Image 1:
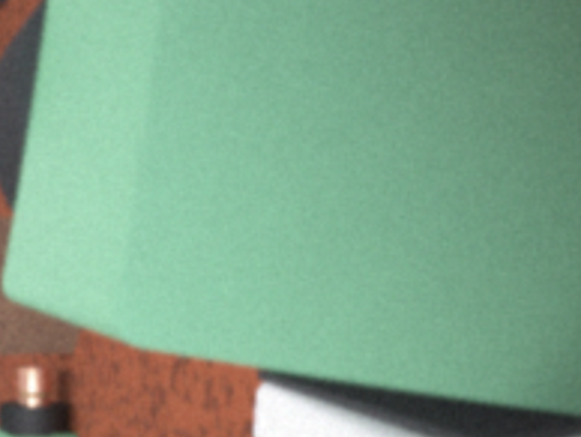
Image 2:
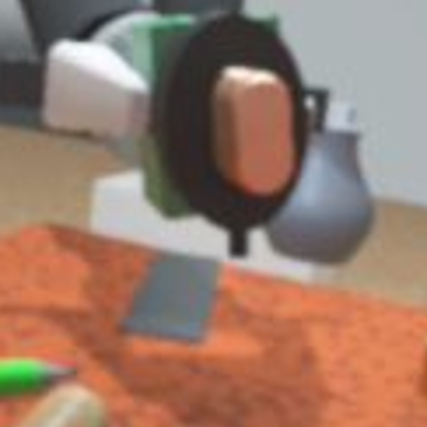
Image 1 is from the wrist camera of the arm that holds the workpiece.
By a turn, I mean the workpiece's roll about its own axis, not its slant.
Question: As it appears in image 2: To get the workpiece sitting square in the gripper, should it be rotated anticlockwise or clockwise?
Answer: clockwise

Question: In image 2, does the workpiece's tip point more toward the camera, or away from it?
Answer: toward

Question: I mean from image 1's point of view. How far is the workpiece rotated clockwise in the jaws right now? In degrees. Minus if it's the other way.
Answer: 11

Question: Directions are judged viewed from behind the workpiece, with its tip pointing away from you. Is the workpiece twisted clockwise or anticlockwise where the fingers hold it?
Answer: clockwise
